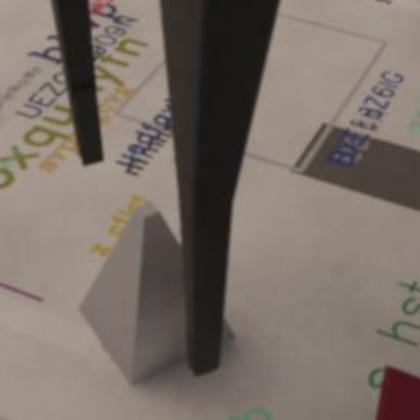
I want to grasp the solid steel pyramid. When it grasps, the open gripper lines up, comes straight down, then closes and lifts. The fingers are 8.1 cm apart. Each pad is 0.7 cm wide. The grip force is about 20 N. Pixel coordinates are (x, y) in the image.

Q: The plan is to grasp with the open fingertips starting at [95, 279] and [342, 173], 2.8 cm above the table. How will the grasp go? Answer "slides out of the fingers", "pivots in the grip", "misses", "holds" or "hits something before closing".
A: holds
